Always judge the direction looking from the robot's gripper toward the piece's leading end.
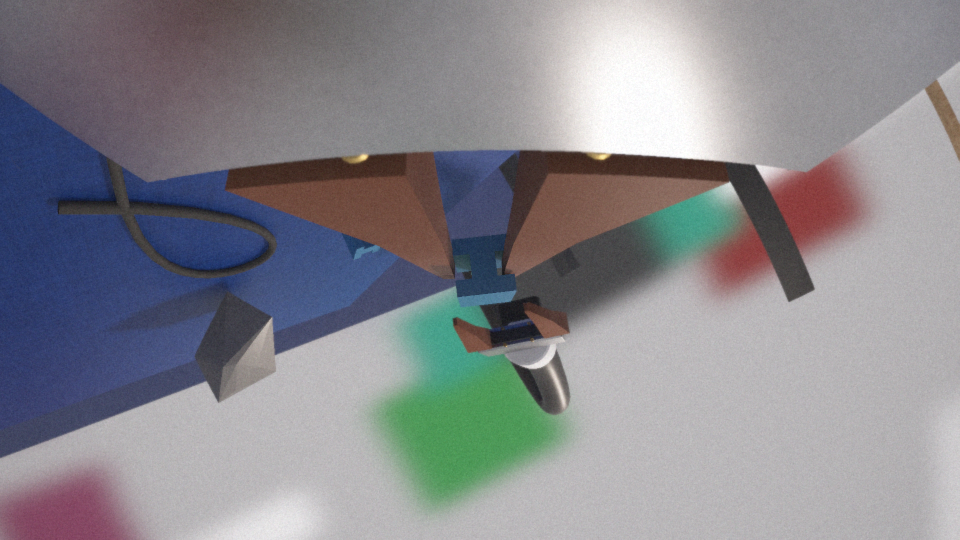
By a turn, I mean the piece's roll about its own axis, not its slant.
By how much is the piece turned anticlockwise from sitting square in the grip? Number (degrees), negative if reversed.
+6
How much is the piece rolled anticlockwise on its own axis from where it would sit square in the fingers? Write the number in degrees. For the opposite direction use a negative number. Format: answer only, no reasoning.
+6
